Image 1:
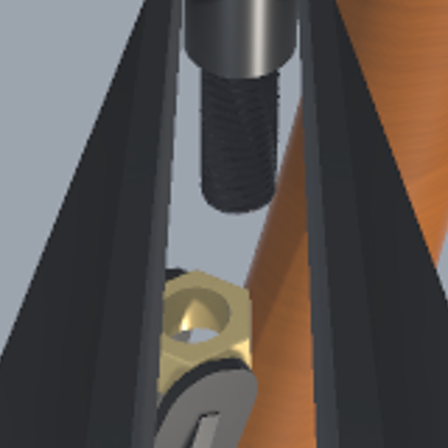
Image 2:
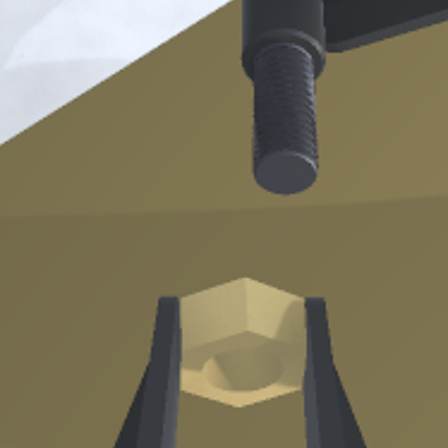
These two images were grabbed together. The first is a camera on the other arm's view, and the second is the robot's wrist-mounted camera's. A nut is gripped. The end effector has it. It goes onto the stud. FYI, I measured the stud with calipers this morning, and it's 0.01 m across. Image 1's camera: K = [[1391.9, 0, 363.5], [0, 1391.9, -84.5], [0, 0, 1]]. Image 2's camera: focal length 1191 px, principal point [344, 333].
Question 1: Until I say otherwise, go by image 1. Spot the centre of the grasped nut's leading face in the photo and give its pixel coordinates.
[193, 314]
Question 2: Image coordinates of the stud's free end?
[238, 189]
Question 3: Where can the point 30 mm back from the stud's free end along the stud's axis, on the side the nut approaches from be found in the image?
[236, 343]
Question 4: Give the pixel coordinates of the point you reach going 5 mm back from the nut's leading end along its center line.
[194, 338]
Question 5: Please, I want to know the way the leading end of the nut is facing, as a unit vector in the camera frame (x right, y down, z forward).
[0.03, -0.86, -0.51]
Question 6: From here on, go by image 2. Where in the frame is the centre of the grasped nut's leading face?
[240, 317]
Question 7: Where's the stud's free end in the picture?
[285, 174]
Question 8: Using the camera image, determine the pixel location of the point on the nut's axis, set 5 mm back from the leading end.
[242, 348]
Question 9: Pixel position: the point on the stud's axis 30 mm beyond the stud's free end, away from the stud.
[288, 340]
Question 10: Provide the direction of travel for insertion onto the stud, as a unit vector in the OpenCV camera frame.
[-0.04, -0.83, 0.56]
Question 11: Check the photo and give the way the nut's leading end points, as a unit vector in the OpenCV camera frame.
[-0.09, -0.83, 0.56]
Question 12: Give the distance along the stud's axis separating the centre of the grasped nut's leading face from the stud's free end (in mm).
28.7 mm
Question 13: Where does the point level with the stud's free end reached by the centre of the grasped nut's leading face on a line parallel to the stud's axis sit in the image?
[242, 157]
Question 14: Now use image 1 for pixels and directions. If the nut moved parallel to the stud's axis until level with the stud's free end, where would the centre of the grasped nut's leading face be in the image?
[191, 167]
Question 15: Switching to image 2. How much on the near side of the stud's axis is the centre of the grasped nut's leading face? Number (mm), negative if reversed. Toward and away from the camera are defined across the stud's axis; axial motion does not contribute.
3.8
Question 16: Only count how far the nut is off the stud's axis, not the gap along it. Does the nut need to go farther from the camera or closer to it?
Farther from the camera, by 3.8 mm.
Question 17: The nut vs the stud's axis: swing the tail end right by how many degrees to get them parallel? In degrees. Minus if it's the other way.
-3
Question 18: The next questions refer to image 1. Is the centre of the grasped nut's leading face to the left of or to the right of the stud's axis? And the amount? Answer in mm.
Left, 6.1 mm
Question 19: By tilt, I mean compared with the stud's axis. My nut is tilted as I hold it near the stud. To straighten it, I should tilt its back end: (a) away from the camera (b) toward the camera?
a
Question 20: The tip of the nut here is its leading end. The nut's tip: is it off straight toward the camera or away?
Away, by 2°.
